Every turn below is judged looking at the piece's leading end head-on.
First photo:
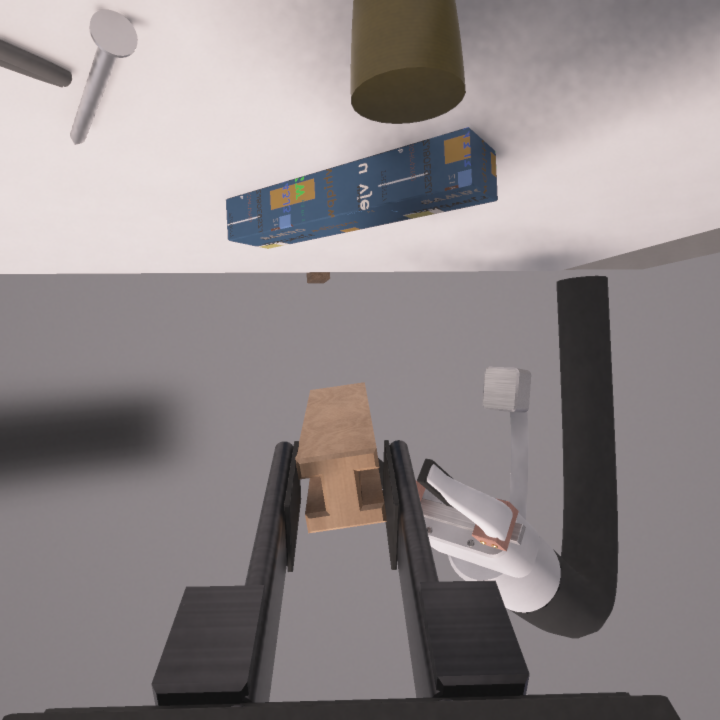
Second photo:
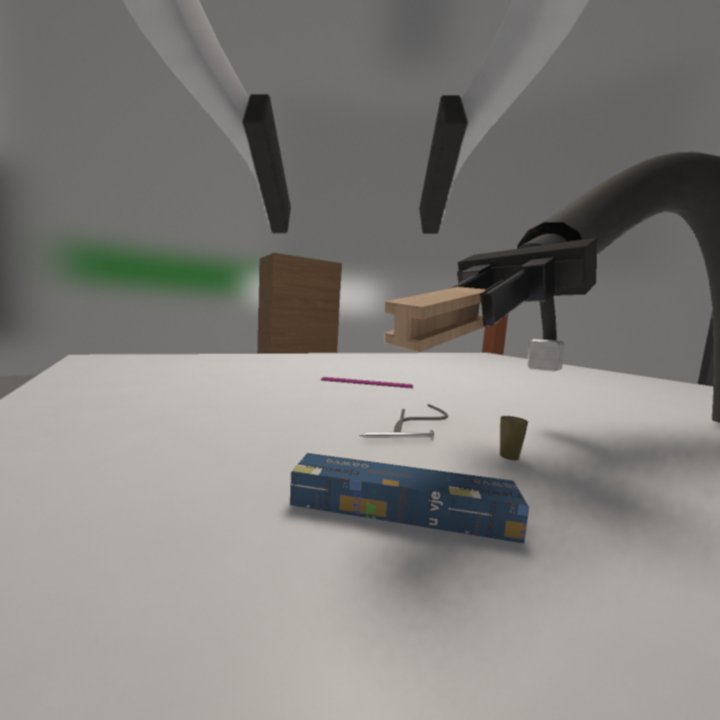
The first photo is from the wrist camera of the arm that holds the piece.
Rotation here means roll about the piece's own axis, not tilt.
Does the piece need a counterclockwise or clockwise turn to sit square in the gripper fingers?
counterclockwise
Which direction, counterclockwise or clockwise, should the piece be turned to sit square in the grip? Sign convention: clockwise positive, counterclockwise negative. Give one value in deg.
-8
